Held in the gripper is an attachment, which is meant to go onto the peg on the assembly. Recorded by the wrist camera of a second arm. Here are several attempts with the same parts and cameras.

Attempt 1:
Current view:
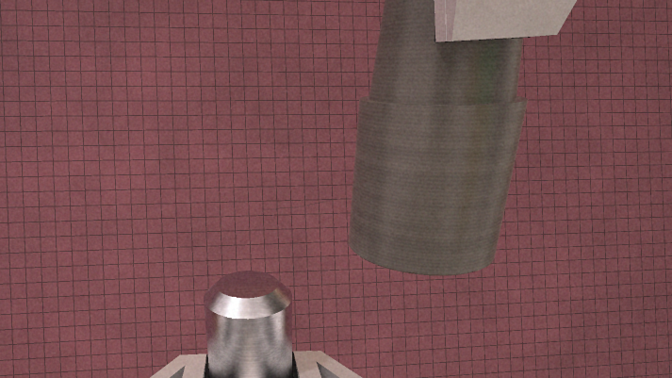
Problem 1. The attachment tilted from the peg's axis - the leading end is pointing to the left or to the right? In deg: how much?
1° left
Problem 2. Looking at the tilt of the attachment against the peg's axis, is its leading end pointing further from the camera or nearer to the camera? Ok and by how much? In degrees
0°

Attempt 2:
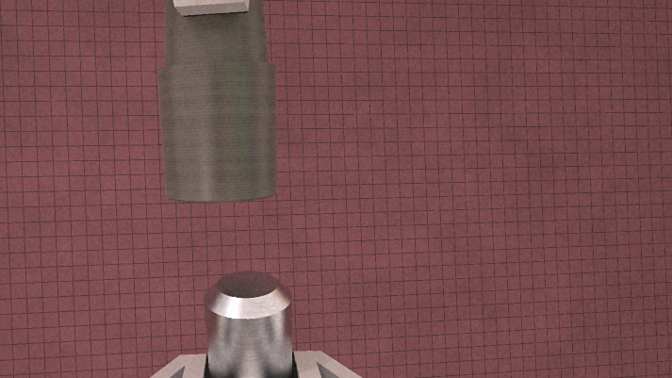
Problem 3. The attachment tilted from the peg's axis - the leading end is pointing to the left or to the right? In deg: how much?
1° left
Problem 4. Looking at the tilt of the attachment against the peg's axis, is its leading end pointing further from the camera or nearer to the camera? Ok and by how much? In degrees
8° nearer

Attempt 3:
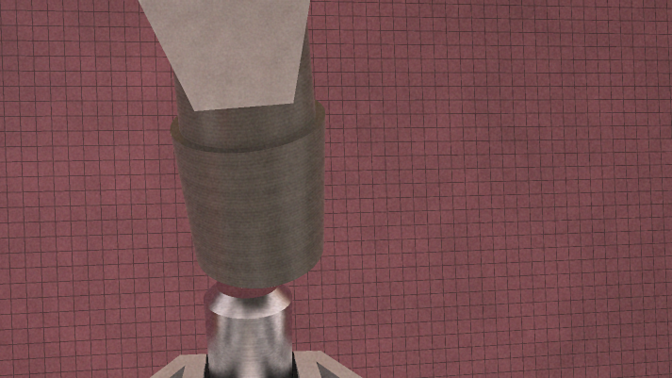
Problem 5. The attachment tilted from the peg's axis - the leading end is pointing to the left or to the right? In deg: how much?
3° right
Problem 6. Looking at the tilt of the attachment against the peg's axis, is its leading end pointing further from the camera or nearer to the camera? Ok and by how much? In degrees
16° further

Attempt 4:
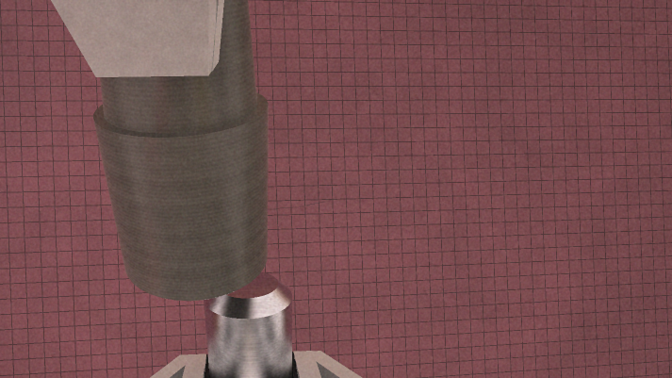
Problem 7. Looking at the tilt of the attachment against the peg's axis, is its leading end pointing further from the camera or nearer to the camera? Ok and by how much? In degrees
12° further

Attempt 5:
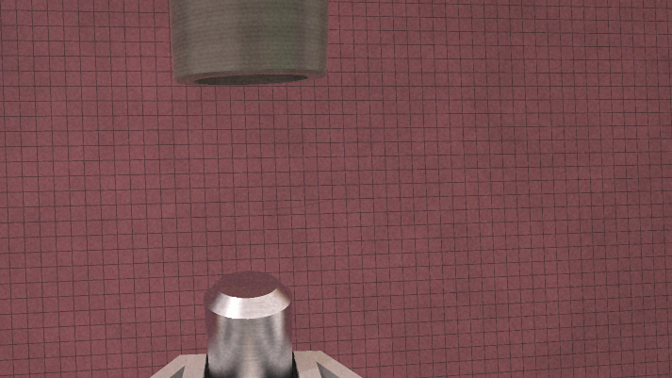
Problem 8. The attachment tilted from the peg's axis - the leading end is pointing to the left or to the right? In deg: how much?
1° left
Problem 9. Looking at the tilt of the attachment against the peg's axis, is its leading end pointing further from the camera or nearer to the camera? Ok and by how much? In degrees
7° nearer

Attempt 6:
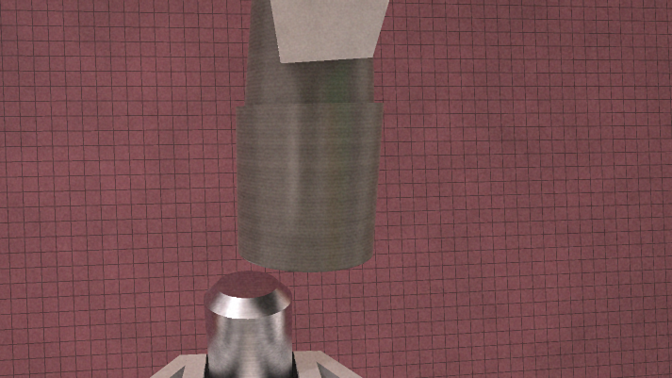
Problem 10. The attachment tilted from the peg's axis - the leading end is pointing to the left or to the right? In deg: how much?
1° left
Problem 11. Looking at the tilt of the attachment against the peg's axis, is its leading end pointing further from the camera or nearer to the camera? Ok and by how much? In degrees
6° nearer

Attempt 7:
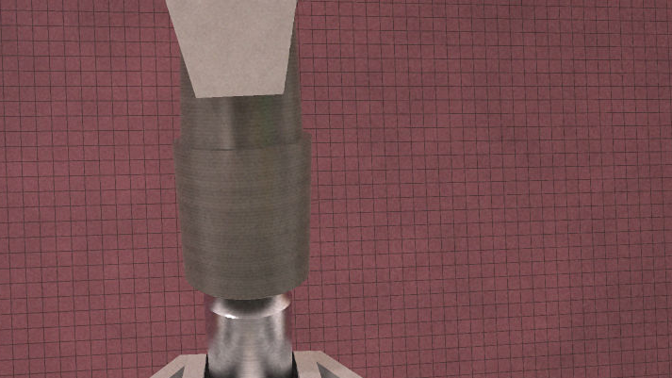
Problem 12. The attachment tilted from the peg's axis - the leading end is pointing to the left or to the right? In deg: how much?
0°
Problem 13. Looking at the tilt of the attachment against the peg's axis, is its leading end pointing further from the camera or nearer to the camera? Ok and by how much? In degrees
0°

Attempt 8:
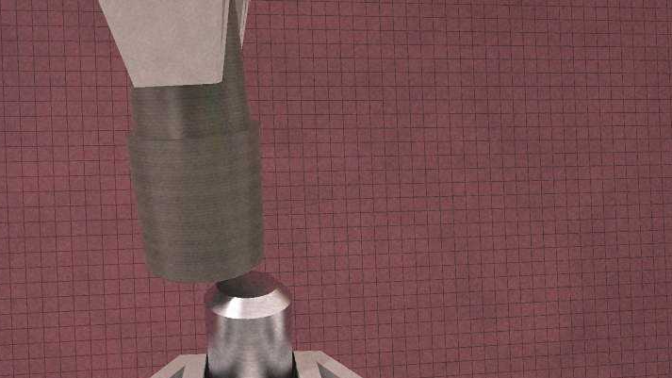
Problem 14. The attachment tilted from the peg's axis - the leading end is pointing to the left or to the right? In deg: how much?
1° right
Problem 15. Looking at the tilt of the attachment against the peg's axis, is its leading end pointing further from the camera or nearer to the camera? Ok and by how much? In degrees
1° further
